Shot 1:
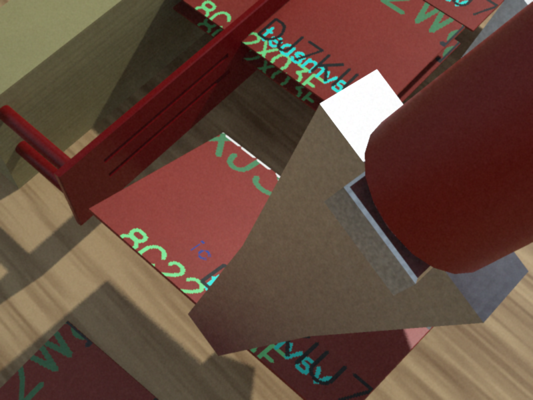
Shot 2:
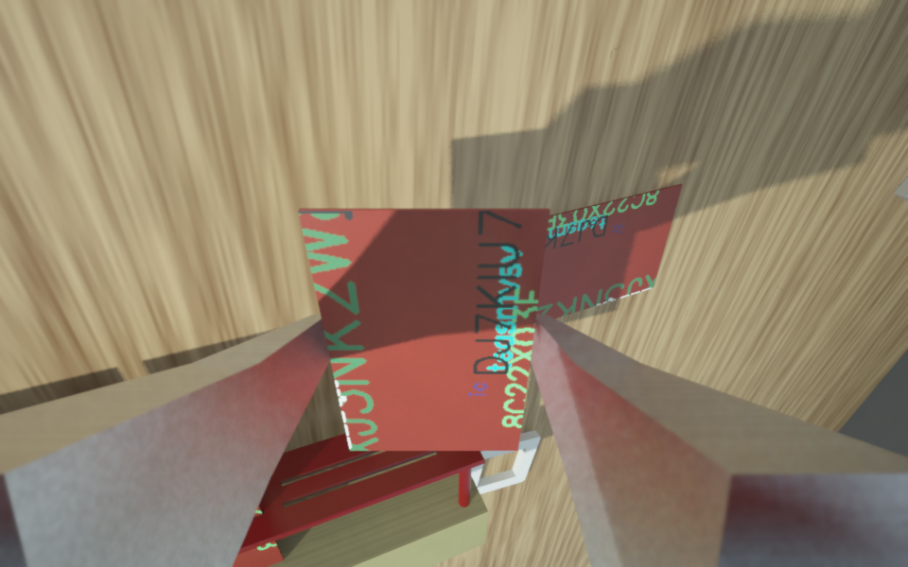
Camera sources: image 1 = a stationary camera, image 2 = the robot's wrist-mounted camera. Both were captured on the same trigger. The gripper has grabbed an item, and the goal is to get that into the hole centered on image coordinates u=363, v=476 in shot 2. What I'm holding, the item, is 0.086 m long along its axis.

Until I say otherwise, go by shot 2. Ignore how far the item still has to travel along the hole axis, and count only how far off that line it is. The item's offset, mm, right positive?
24 mm

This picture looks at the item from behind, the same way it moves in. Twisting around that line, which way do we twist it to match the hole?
Counterclockwise.

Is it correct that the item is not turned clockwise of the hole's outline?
No

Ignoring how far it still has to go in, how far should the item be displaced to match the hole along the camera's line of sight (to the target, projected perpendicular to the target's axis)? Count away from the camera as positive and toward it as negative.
+9 mm

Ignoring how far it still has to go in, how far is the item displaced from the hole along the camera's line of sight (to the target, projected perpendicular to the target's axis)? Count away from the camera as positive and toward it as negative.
-9 mm
